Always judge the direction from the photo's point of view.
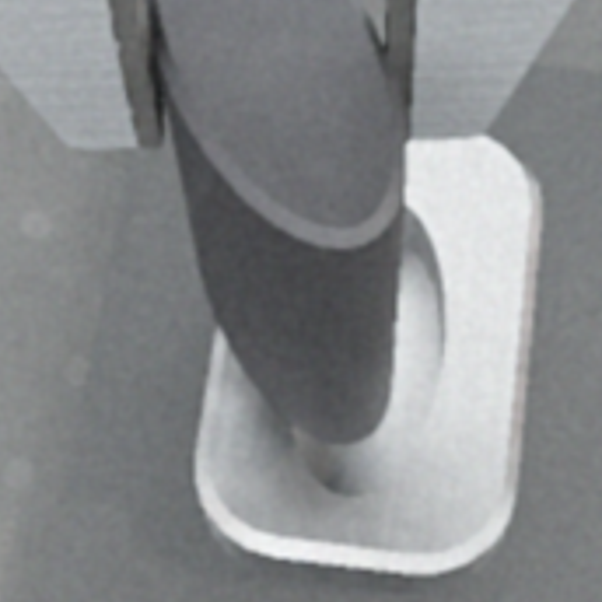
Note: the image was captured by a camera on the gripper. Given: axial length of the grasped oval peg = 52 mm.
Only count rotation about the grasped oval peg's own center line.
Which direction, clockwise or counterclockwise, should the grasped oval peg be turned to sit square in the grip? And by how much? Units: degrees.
22.4° clockwise
